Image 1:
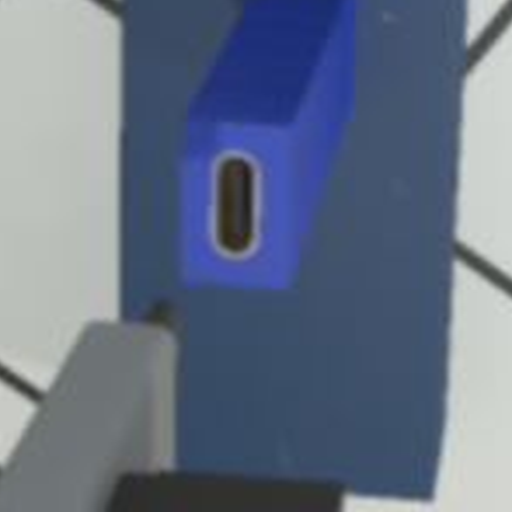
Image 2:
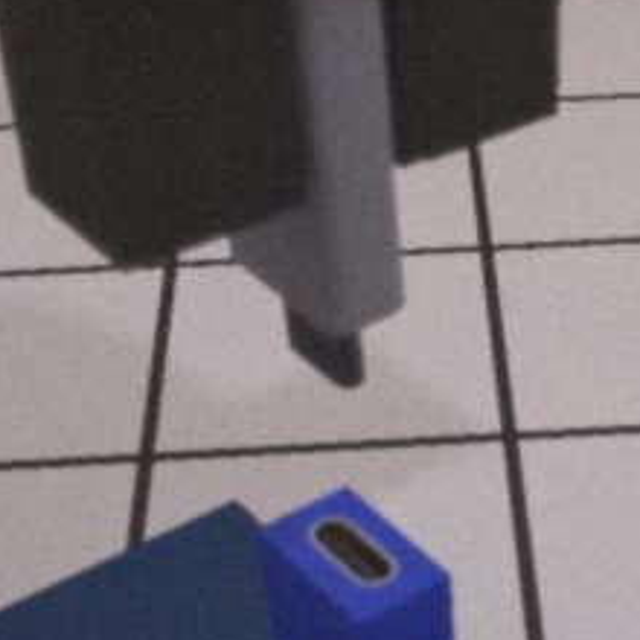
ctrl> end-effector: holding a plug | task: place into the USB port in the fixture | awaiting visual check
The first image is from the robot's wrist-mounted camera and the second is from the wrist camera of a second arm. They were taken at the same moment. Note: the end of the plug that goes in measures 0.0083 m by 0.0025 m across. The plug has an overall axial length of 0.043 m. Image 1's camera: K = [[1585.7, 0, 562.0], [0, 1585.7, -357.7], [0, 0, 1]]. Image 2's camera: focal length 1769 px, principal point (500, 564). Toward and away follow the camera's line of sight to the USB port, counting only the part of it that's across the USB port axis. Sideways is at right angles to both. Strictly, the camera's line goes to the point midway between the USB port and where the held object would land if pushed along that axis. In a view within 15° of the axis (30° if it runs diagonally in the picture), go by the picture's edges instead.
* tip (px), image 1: (163, 348)
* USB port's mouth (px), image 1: (235, 205)
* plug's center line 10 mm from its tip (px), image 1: (115, 446)
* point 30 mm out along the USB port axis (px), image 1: (122, 463)
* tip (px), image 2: (327, 364)
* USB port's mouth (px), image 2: (352, 551)
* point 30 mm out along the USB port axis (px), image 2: (321, 224)
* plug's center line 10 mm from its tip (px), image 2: (312, 247)
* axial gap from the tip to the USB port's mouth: 18.5 mm
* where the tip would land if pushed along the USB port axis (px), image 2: (346, 554)
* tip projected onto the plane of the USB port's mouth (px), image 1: (227, 204)

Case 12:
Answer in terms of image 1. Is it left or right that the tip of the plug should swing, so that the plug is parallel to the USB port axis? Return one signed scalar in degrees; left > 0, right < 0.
1

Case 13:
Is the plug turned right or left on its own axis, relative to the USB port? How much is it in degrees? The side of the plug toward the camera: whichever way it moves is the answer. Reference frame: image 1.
0 degrees

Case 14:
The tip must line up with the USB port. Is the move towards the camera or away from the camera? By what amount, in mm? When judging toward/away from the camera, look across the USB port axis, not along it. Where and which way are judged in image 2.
0.3 mm away
